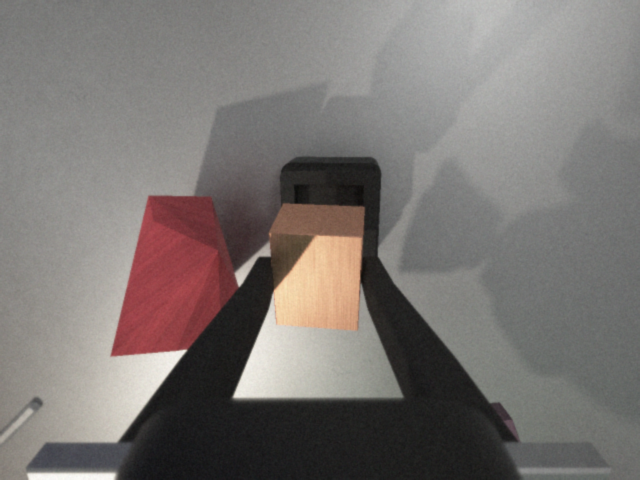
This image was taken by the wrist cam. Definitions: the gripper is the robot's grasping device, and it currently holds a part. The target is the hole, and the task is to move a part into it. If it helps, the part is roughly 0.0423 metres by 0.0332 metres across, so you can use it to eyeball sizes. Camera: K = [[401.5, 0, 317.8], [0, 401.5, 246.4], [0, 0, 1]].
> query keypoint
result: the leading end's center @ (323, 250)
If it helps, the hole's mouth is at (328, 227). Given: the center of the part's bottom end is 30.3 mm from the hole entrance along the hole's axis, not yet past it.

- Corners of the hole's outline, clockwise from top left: (294, 184), (363, 184), (361, 268), (296, 266)
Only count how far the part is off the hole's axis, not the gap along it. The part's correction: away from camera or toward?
Toward the camera.
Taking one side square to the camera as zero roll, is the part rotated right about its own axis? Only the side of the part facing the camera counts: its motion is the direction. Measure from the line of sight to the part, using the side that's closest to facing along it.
No
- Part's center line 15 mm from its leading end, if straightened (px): (320, 262)
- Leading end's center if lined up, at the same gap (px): (323, 246)
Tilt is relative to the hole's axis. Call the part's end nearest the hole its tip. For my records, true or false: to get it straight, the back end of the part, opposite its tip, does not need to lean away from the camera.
True
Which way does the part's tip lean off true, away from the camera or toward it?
Toward
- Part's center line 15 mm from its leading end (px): (319, 268)
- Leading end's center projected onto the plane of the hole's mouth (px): (328, 230)
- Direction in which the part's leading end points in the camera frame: [0.12, -0.49, 0.86]
